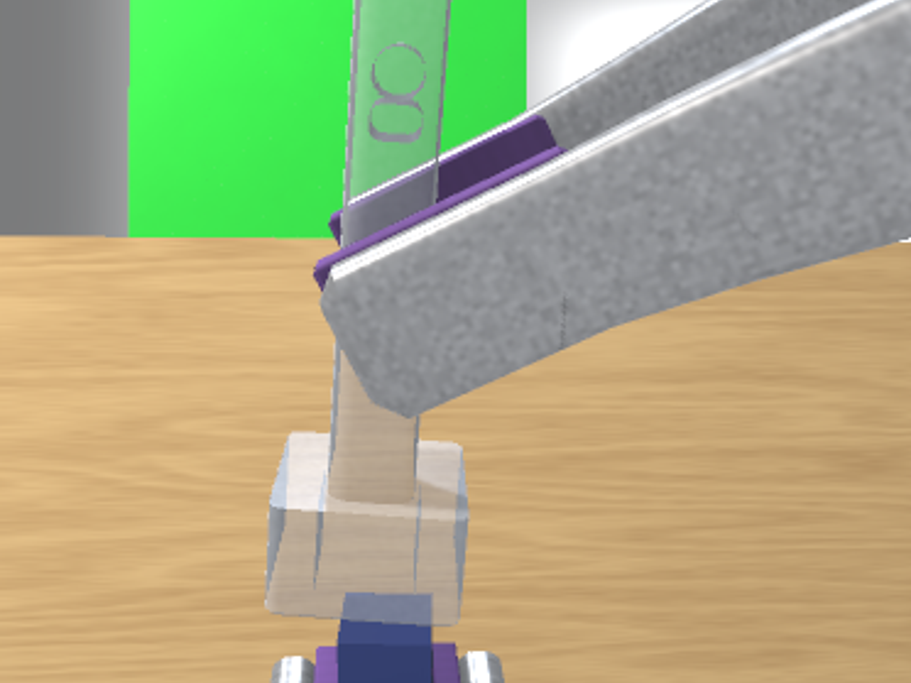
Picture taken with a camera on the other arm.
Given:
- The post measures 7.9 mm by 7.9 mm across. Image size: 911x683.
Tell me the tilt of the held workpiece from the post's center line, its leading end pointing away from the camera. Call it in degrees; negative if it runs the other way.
-1
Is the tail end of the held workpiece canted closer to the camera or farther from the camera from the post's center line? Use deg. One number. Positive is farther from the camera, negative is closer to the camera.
1
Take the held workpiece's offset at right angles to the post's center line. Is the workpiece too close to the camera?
No.
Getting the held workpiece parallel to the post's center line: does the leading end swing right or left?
right
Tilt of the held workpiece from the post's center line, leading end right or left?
left
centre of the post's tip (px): [386, 617]
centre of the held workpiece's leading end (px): [365, 573]
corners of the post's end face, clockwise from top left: [345, 592], [432, 593], [430, 645], [336, 643]
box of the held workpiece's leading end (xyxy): [262, 524, 460, 630]
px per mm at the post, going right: 11.5
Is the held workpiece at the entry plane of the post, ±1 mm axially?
no
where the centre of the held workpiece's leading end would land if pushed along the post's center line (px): [367, 614]
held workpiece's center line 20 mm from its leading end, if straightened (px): [358, 355]
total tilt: 5°
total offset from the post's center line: 1.8 mm
